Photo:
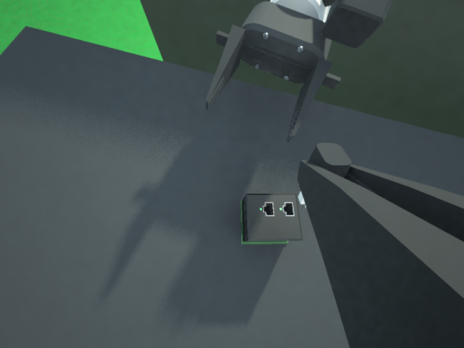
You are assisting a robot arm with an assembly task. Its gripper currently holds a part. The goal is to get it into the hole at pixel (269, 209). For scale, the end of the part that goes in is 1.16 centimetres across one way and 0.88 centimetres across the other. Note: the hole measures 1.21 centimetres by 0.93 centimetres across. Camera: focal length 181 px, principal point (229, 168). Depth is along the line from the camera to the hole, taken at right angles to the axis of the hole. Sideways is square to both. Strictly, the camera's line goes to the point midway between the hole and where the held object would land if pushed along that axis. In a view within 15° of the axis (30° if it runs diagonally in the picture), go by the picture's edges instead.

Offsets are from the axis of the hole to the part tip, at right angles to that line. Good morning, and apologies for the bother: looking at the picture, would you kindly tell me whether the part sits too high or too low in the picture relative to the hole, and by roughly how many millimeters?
Too low, by 8.5 mm
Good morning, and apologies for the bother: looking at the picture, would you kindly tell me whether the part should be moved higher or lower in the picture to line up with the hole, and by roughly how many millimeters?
Higher, by 8.5 mm
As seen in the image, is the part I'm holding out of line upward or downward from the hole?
downward
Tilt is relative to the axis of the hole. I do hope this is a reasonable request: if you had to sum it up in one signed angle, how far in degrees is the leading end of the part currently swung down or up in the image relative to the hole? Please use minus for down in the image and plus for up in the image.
-21.7°
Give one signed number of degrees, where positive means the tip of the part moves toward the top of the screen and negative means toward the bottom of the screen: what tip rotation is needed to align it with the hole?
21.7
